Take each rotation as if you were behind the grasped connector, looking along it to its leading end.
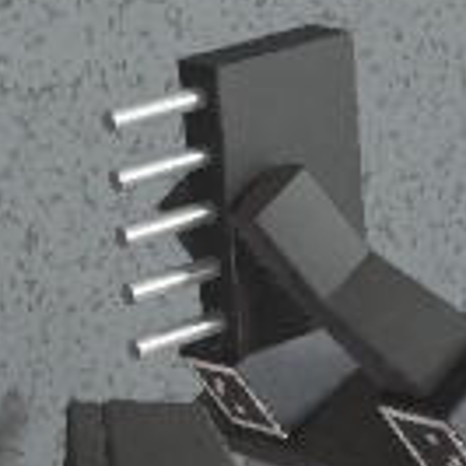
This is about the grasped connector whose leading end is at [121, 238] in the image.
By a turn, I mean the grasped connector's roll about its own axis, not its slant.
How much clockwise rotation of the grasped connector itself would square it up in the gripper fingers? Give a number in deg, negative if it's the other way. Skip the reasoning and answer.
7
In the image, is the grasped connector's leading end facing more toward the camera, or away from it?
Toward
